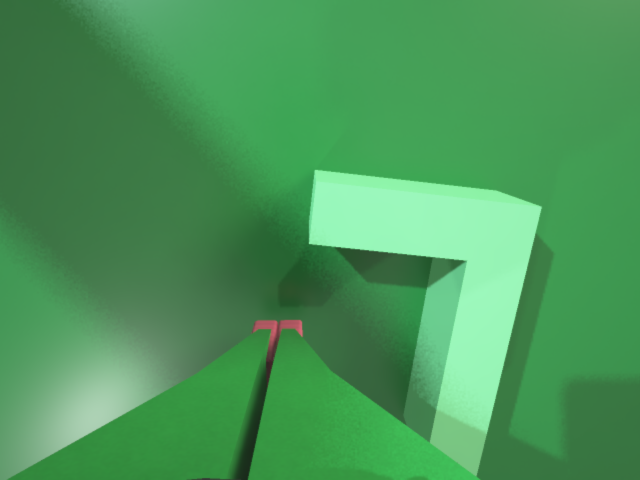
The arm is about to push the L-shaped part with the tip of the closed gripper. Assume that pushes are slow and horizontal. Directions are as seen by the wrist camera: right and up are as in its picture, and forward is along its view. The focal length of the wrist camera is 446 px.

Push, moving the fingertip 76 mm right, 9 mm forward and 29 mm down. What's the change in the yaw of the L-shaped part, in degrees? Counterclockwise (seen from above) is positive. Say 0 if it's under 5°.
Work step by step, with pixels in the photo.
The push goes from [278, 332] to [519, 418].
In the photo, it goes mostly right.
The center of mass is at [436, 291]. Projected to the push's height, it's at [433, 287].
The push's line passes below the center of mass.
Pushing right, below the center of mass, turns it counterclockwise.
Answer: 39
